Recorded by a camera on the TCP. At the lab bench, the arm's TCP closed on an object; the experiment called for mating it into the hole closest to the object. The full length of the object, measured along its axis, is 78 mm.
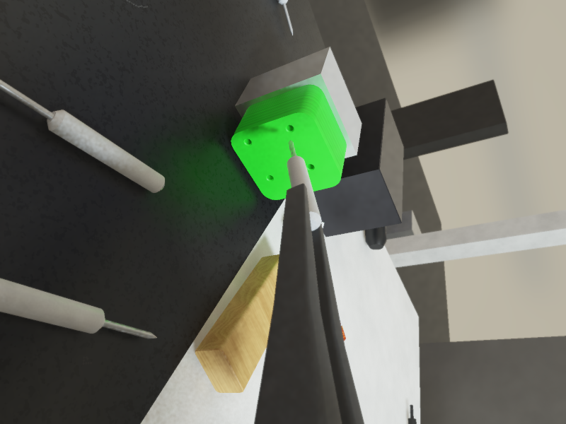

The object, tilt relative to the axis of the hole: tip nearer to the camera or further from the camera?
Further
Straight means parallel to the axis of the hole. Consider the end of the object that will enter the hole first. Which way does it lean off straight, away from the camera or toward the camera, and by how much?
Away from the camera, 16°
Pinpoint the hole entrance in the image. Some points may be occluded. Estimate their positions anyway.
(289, 128)
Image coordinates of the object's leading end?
(290, 140)
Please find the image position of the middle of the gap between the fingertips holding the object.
(302, 198)
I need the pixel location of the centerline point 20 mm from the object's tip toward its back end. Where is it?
(294, 156)
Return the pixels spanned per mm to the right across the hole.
1.9
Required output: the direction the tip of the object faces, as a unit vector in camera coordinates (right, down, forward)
[-0.08, -0.53, 0.84]
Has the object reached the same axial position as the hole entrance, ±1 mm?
No
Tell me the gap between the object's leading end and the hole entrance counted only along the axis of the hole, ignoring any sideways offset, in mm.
10 mm
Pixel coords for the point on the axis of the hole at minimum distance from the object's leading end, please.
(285, 139)
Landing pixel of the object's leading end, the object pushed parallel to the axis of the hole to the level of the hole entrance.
(294, 129)
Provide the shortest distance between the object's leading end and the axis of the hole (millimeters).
2 mm
